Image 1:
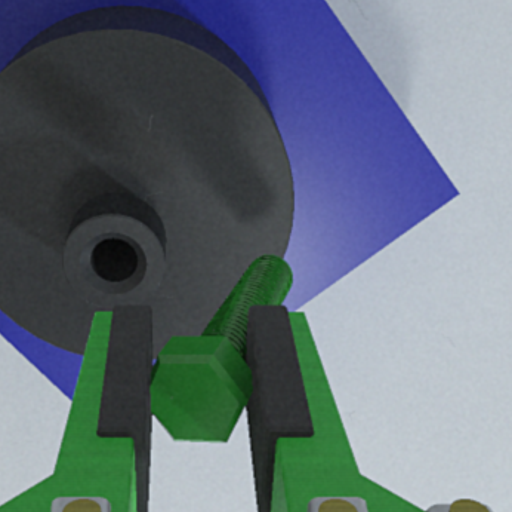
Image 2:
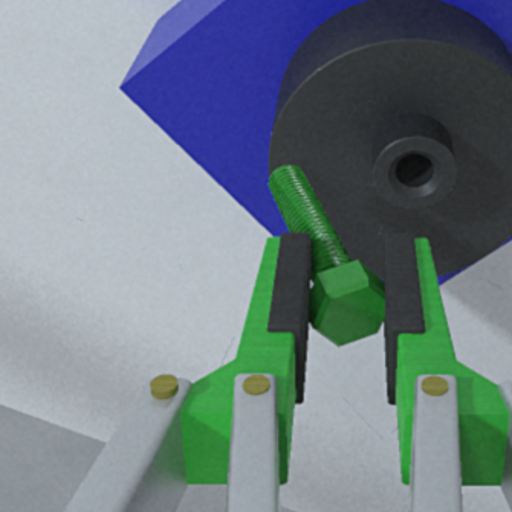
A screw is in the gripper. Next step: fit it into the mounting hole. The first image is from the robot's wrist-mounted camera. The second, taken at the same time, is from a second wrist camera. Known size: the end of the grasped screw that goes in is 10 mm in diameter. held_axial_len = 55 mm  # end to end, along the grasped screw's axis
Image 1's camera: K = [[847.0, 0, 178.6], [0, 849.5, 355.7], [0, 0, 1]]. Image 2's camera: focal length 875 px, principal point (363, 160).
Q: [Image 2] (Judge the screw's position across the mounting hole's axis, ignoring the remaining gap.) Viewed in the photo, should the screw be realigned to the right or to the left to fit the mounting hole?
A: Right
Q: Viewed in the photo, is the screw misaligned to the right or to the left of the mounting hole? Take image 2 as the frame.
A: Left
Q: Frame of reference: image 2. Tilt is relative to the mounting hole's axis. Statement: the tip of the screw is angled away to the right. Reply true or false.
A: false
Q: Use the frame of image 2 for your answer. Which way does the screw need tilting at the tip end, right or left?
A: Right
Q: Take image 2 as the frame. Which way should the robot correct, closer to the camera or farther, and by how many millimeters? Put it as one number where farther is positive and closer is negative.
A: +0.8 mm
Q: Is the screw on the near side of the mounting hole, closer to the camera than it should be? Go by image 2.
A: Yes
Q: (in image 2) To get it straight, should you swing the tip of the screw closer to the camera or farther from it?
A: farther
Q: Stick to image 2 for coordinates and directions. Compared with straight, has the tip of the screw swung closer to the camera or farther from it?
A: closer
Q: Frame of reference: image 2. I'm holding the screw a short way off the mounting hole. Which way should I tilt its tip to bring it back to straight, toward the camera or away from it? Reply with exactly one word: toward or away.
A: away
